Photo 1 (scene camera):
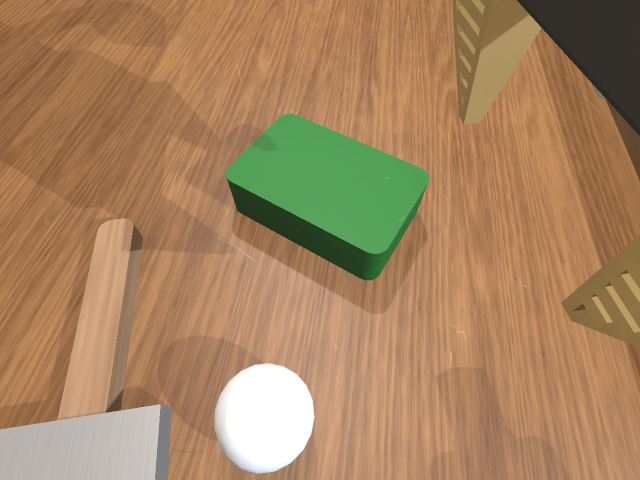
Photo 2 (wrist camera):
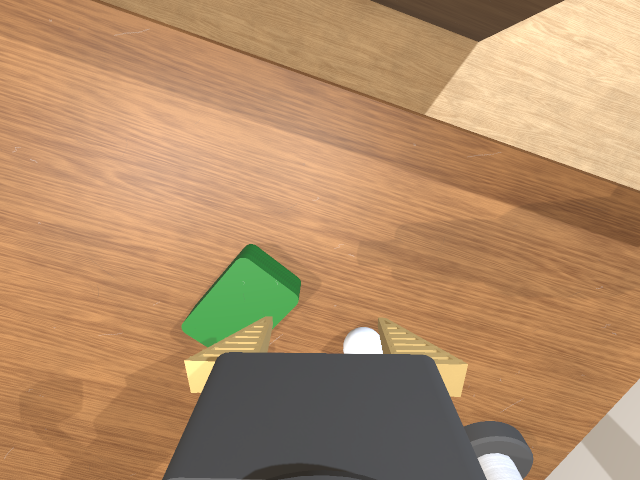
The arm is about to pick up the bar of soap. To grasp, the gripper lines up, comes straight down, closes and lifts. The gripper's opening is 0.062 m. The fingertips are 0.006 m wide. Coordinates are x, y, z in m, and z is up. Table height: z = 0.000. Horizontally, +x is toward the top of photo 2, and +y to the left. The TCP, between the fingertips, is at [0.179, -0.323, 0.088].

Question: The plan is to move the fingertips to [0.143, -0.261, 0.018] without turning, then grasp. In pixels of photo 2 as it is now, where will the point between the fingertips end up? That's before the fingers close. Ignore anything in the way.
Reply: [252, 304]

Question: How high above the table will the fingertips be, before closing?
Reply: 0.018 m

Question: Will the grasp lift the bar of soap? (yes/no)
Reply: no

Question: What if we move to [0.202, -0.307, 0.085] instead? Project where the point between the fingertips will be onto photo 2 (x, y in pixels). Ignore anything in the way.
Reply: [296, 283]

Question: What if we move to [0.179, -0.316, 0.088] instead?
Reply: [312, 321]

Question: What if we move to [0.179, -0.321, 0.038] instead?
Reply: [322, 279]

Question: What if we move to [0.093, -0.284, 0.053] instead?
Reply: [275, 382]
